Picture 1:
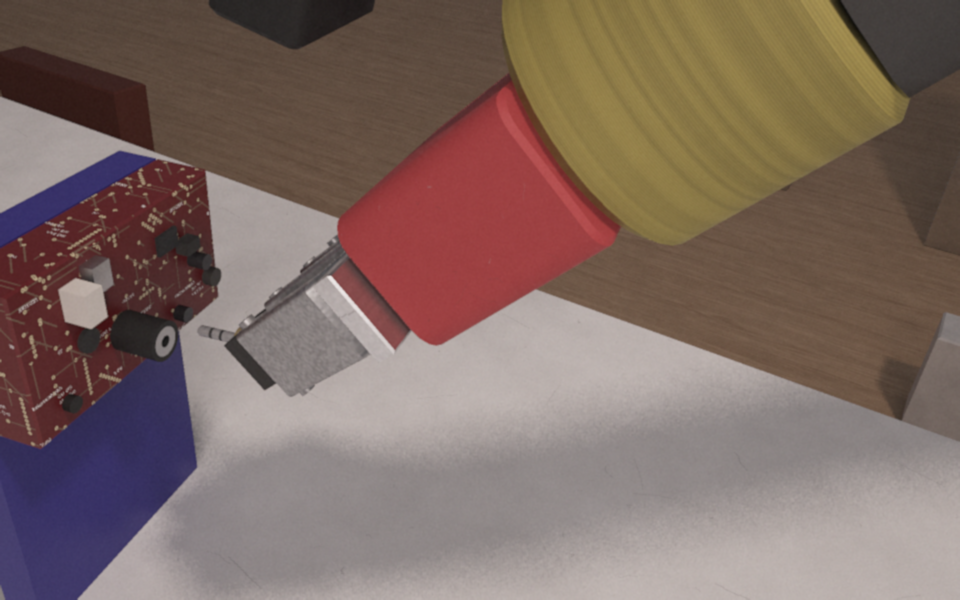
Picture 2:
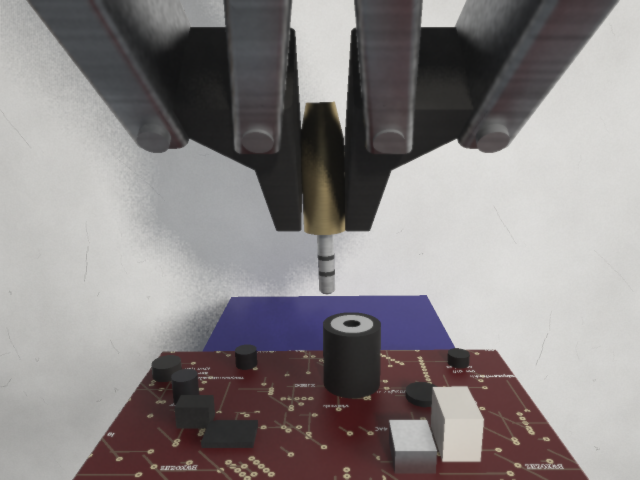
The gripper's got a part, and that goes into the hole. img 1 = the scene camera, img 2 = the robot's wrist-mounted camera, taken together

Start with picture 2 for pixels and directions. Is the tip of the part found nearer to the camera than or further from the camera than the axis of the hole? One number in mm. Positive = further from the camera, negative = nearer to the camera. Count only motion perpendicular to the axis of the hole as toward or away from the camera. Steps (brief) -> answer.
Picture 2: tip at (327, 292), hole at (351, 323)
Picture 1: tip at (199, 330), hole at (165, 341)
Let g be the gap along the axis, d the offset away from picture 2's camera, and s the offset to the right in picture 2
s ≈ -5.4 mm
In picture 2 it looks 6.7 mm out along the axis: 0.91 g + 0.41 d + 0.01 s = 6.7
In picture 1 it looks -6.2 mm across the axis (down is positive): 0.76 d + 0.65 s = -6.2
Solving: g = 9.0 mm, d = -3.5 mm
Final answer: -3.5

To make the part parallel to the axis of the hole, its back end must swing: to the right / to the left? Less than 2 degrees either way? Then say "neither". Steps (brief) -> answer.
Tip at (327, 292)
30 mm back along its center line: (322, 152)
If it were straight, that would be at (325, 151)
The difference has a component of 3.4 px to the left
At about 4.99 px/mm, that's 3.4 / 4.99 = 0.7 mm
Its back end leans asin(0.7 / 30) = 1° that way, so its tip points to the right
Final answer: neither
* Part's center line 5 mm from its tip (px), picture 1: (214, 333)
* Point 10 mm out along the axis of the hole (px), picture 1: (193, 349)
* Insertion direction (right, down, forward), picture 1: [-0.94, -0.23, 0.24]
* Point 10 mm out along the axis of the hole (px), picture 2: (352, 282)
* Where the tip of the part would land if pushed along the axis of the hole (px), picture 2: (327, 330)
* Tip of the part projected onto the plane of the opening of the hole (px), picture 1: (174, 323)
